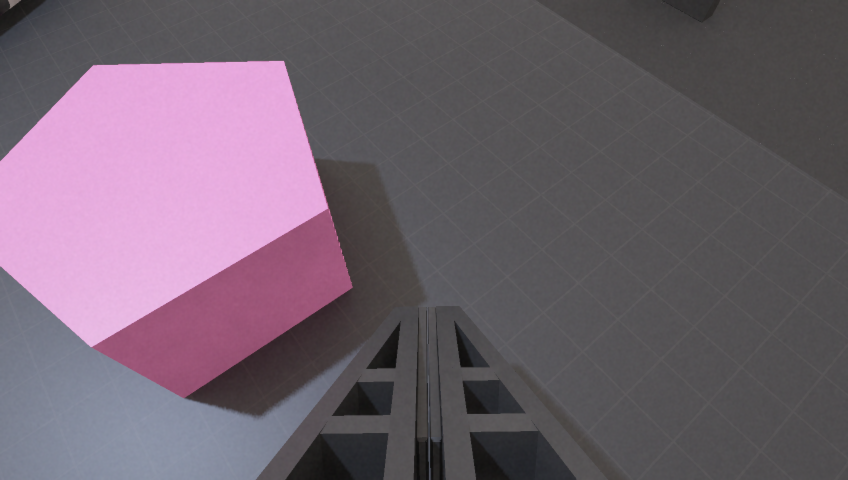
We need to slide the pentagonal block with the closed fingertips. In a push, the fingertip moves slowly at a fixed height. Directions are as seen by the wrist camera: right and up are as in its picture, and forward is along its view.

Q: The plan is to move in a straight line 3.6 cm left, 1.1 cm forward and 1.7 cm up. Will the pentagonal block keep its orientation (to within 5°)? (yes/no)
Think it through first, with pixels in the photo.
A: The push goes from (427, 326) to (263, 241).
In the photo, it goes mostly left.
The center of mass is at (189, 213). Projected to the push's height, it's at (178, 197).
The push's line passes through the center of mass.
Pushing left, through the center of mass, slides it with almost no turn.
Answer: yes
